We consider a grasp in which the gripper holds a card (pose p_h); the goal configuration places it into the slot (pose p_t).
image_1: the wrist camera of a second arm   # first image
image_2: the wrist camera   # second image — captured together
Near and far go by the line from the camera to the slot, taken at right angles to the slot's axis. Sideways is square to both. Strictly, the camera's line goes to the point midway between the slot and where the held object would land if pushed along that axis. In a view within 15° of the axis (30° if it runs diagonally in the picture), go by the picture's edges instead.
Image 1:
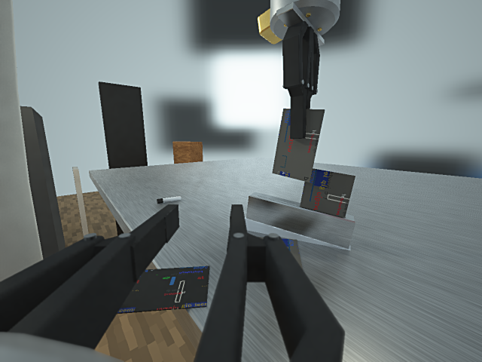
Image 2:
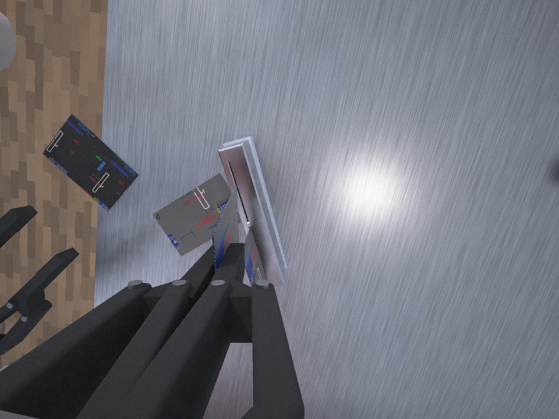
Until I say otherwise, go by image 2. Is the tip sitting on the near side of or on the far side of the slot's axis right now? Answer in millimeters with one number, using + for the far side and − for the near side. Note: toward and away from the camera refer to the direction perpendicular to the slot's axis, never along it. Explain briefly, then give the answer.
Image 2: tip at (237, 221), slot at (238, 193)
Image 1: tip at (289, 177), slot at (276, 200)
Let g be the gap along the axis, d the offset away from image 2's camera, and s the offset to the right in image 2
s ≈ 9.1 mm
In image 2 it looks 18.5 mm out along the axis: 0.3 g + 0.95 d - 0.06 s = 18.5
In image 1 it looks 32.0 mm out along the axis: 0.95 g - 0.26 d + 0.18 s = 32.0
Solving: g = 34.5 mm, d = 9.2 mm
Answer: 9.2
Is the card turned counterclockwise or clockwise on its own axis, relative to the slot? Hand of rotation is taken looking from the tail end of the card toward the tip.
clockwise
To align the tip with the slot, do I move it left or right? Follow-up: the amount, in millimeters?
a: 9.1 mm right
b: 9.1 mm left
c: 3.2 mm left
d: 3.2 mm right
b
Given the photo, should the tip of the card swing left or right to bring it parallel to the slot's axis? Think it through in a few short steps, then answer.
Tip at (237, 221)
30 mm back along its center line: (232, 238)
If it were straight, that would be at (230, 238)
The difference has a component of 2.0 px right
At about 1.6 px/mm, that's 2.0 / 1.6 = 1.2 mm
Its tail end leans asin(1.2 / 30) = 2° that way, so its tip points left
Answer: right
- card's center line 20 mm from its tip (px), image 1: (292, 162)
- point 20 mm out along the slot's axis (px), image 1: (278, 186)
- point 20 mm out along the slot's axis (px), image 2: (234, 200)
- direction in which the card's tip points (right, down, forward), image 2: [-0.03, -0.32, 0.95]
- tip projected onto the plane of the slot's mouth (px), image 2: (243, 207)
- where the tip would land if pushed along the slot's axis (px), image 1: (285, 202)
